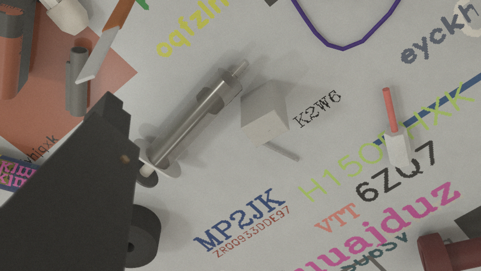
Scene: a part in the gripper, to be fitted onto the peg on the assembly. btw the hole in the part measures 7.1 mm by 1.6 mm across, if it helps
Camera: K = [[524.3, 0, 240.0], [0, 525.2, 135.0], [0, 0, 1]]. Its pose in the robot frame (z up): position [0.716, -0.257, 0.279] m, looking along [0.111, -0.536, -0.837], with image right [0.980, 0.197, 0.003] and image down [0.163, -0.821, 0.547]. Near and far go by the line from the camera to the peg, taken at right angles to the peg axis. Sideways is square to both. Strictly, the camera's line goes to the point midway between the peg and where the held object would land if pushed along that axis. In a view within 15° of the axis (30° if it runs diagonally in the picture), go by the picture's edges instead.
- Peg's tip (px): (84, 79)
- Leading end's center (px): (103, 108)
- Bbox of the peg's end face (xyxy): [75, 75, 94, 84]
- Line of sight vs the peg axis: 31 degrees
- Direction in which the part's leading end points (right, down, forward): [-0.12, -0.51, 0.85]
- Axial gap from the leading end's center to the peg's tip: 9 mm
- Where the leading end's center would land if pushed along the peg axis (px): (110, 94)
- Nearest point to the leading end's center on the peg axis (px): (77, 93)
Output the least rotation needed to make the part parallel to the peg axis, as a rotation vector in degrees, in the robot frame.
[3, -6, 0]
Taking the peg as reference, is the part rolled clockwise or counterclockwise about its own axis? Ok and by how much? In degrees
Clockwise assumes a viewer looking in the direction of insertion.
Counterclockwise, 24 degrees
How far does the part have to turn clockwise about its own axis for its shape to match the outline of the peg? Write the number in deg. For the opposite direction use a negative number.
+24
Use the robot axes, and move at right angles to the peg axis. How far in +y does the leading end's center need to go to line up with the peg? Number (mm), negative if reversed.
+4
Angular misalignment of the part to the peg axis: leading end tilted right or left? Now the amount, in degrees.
Left, 5 degrees
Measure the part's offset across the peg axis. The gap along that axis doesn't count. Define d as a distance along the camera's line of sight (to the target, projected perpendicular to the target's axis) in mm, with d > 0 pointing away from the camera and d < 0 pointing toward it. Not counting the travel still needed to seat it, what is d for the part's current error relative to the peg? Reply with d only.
1
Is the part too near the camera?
No
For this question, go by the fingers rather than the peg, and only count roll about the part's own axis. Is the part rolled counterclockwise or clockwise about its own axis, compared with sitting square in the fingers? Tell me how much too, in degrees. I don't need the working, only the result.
0 degrees
